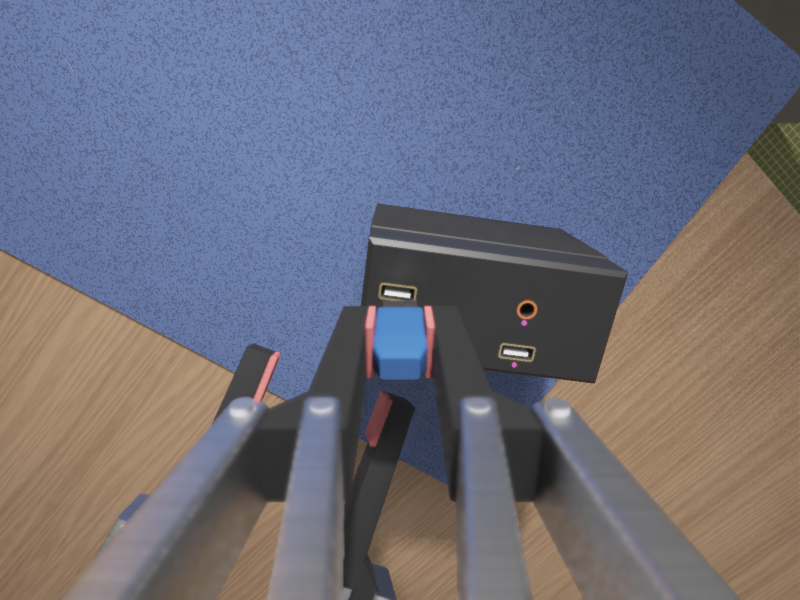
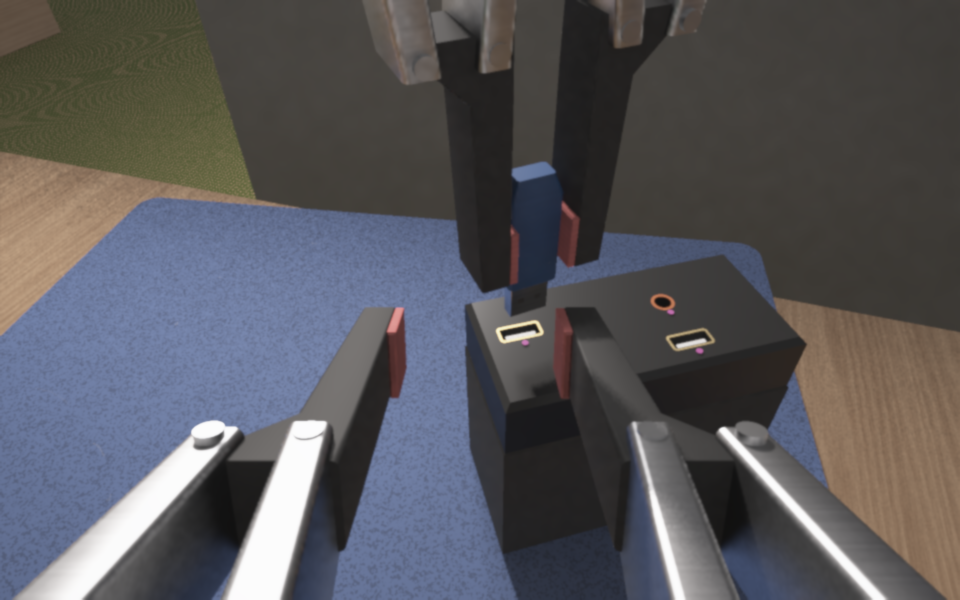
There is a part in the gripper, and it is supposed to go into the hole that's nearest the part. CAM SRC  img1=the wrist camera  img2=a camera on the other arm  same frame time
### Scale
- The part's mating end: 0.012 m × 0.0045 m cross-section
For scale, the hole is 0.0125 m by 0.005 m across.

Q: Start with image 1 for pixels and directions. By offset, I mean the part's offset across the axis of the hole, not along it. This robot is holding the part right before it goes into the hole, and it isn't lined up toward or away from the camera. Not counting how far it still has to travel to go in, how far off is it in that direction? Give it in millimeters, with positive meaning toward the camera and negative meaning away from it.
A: -1.2 mm
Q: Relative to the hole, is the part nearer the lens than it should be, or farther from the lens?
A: Farther
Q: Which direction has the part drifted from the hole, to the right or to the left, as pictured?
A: It has drifted to the right.
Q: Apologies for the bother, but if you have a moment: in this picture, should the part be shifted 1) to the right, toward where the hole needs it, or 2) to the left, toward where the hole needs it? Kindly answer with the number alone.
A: 2
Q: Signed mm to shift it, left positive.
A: 0.9 mm
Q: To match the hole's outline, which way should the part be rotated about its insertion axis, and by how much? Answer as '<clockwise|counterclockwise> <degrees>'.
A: clockwise 8
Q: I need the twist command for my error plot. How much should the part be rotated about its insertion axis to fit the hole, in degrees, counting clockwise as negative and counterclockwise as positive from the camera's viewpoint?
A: -8°
